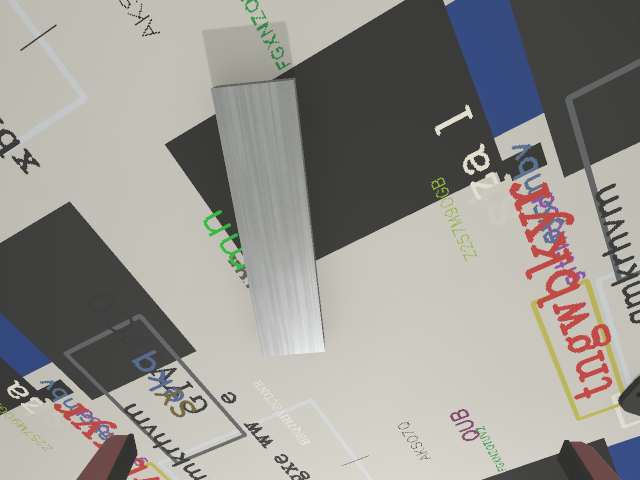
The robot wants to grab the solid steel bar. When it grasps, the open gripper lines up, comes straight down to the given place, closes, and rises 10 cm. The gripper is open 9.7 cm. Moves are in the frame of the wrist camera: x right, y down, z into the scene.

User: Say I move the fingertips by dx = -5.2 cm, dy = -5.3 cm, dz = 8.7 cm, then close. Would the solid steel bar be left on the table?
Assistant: No.
